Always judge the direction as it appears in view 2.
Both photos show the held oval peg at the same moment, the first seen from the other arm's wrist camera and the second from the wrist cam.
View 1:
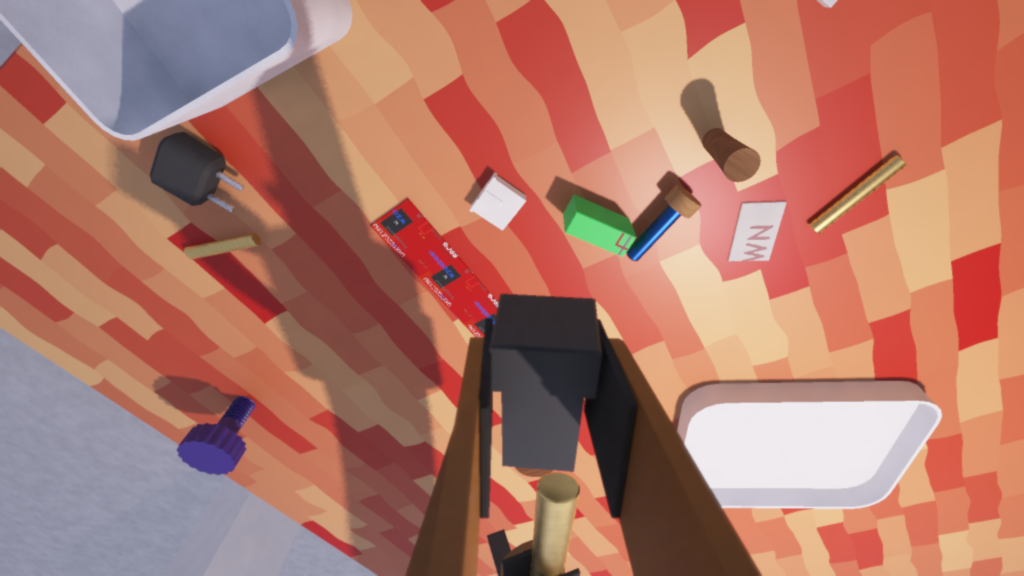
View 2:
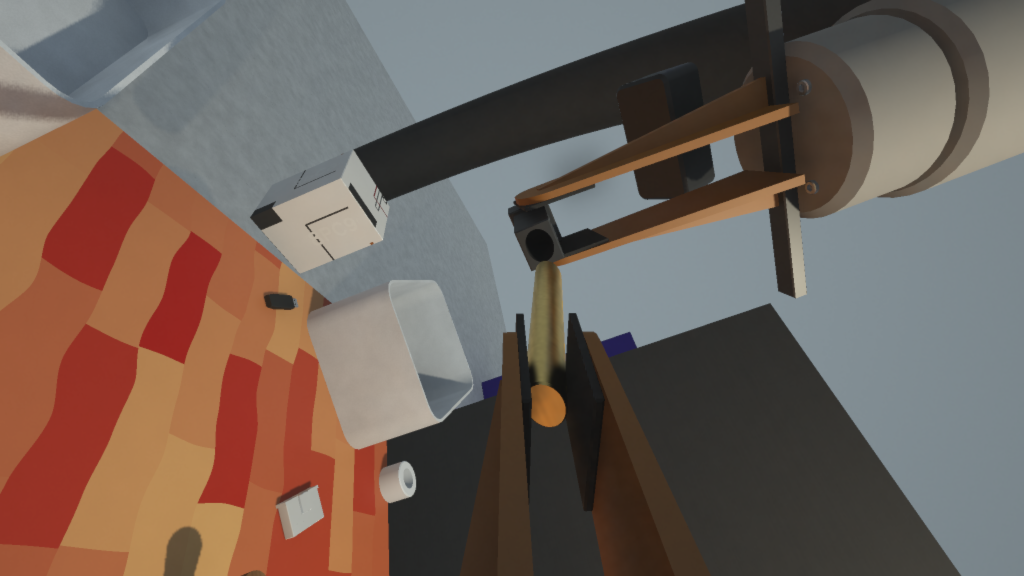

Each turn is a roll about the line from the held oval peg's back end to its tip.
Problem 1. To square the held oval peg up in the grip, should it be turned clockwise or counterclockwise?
Clockwise

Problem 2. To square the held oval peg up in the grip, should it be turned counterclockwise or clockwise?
Clockwise

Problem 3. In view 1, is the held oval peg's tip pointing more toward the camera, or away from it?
Toward
